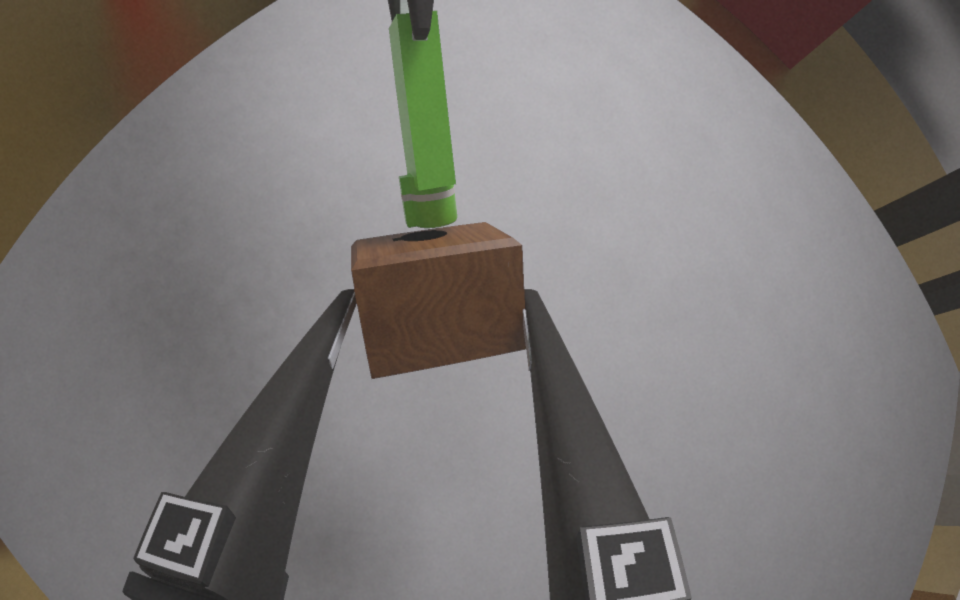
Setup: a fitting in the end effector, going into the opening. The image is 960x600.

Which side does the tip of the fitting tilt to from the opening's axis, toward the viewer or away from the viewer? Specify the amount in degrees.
6° away

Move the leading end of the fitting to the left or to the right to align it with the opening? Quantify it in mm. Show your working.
Tip at [435, 221], opening at [423, 235]
Gap along the axis ≈ 4.1 mm
Pushed straight in, it lands at [436, 232]
Its miss has a component of 13.4 px to the right
Scale that way ≈ 2.85 px/mm
Offset = 13.4 / 2.85 = 4.7 mm
So: 4.7 mm left

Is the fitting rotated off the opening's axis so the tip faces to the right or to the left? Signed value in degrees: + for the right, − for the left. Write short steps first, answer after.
Tip at [435, 221]
50 mm back along its center line: [417, 78]
If it were straight, that would be at [423, 78]
The difference has a component of 5.5 px to the left
At about 3.03 px/mm, that's 5.5 / 3.03 = 1.8 mm
Its rear end leans asin(1.8 / 50) = 2° that way, so its tip points to the right
So: 2
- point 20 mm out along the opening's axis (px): [417, 178]
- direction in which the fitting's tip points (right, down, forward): [0.09, 0.88, 0.46]
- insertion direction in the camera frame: [0.07, 0.93, 0.36]
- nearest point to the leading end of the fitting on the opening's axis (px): [422, 223]
